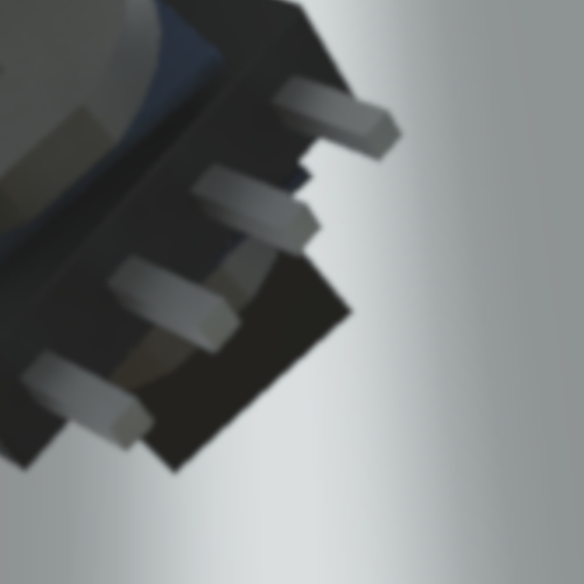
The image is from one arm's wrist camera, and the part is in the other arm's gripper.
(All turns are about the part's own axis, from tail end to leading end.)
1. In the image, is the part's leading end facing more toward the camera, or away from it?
toward
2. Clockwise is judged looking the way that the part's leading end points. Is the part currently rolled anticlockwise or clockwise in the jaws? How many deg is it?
anticlockwise, 5.1 deg
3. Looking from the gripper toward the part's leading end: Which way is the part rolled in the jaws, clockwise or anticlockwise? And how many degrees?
anticlockwise, 5.1 deg
